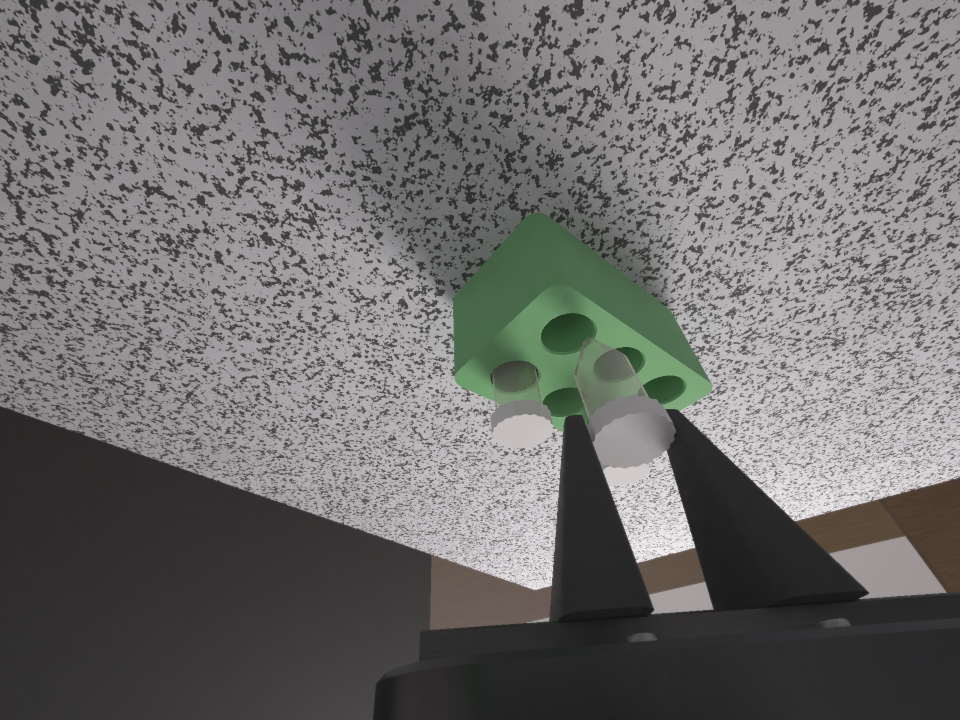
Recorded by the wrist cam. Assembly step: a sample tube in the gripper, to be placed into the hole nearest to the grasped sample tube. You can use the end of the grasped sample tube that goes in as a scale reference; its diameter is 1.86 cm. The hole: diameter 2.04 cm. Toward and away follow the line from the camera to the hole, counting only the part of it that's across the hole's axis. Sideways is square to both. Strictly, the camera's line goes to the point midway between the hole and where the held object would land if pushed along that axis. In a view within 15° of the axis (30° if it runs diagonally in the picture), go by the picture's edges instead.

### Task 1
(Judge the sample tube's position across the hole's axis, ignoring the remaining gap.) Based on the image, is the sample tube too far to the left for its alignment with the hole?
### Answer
No
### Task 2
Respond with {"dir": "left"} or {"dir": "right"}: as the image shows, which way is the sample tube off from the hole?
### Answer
{"dir": "right"}
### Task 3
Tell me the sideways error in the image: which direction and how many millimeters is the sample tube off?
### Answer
Right, 6.6 mm
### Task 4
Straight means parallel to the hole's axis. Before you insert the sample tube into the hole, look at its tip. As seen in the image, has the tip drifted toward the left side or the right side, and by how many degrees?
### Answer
The left side, 3 degrees
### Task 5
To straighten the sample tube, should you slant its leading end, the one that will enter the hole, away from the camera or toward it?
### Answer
toward
